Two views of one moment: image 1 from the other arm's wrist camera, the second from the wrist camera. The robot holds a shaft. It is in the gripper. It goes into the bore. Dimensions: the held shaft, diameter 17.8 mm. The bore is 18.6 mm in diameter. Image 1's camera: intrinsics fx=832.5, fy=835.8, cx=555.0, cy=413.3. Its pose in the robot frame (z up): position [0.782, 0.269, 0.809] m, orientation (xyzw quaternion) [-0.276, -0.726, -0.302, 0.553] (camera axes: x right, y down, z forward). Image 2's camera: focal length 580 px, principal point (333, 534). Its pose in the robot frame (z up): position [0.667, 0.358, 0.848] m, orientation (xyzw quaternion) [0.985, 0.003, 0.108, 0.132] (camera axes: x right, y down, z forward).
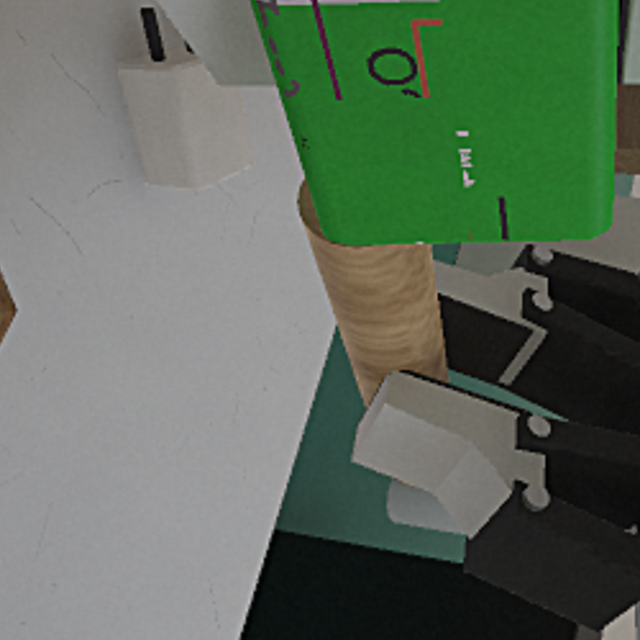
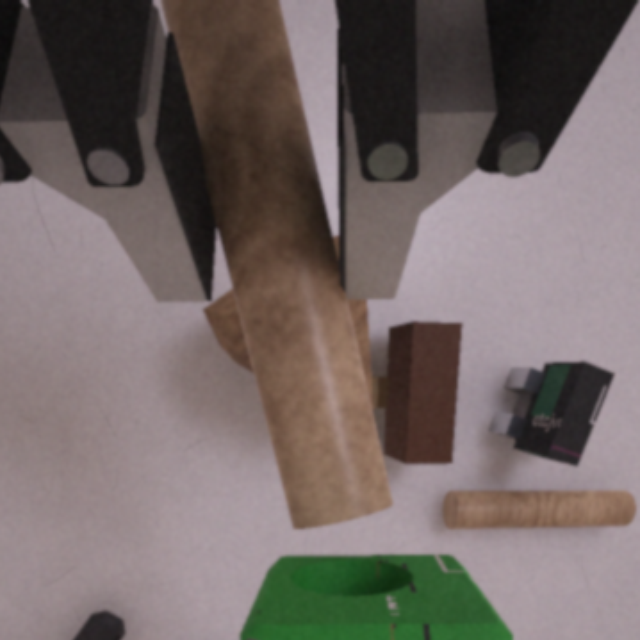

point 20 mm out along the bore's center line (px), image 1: (467, 273)
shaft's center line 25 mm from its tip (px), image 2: (308, 370)
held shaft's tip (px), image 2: (342, 515)
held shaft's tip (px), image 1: (361, 196)
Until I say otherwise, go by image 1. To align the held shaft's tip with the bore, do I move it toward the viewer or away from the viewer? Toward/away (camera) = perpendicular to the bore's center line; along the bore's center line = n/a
toward
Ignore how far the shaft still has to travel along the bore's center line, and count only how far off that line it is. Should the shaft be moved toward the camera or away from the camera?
toward the camera
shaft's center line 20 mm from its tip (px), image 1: (380, 279)
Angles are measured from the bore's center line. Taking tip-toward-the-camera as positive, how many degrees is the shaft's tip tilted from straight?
14 degrees
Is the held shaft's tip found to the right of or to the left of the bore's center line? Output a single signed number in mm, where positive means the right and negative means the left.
-13.1
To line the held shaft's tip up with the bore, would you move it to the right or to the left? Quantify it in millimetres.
13.1 mm right
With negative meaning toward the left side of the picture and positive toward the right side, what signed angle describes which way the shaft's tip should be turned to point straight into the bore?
-2°
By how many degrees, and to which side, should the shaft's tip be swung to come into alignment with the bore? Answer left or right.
2 degrees, left
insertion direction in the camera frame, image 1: [-0.03, -0.63, -0.78]
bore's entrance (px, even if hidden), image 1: (450, 159)
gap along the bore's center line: 6.6 mm
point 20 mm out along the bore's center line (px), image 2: (351, 442)
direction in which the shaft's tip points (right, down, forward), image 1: [0.05, -0.44, -0.90]
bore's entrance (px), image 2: (351, 575)
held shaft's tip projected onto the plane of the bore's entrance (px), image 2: (343, 552)
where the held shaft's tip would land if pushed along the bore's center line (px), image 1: (350, 156)
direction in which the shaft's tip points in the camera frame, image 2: [0.23, 0.96, 0.13]
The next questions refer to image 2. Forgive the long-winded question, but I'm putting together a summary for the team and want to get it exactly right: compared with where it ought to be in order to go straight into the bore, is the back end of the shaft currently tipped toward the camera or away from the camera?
Away
